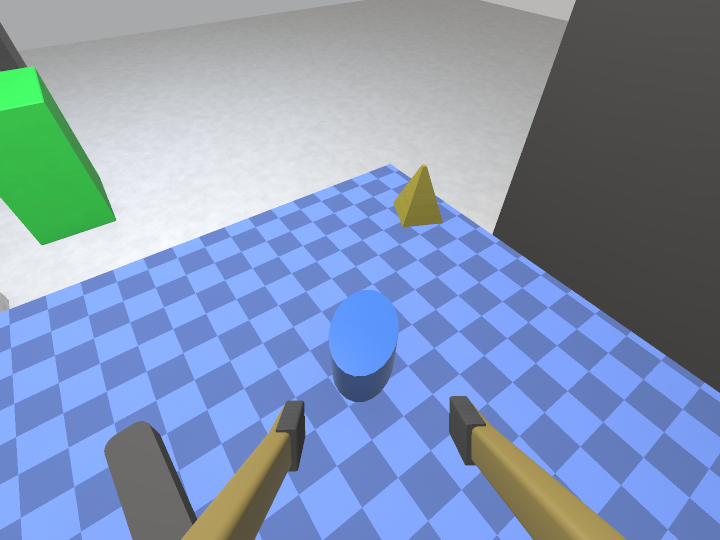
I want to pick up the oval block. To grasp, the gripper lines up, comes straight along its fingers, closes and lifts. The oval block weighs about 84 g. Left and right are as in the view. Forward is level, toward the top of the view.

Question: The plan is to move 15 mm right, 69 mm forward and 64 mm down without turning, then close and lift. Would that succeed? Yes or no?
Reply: No

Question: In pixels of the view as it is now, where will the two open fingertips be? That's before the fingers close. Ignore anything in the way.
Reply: (348, 351) and (436, 349)
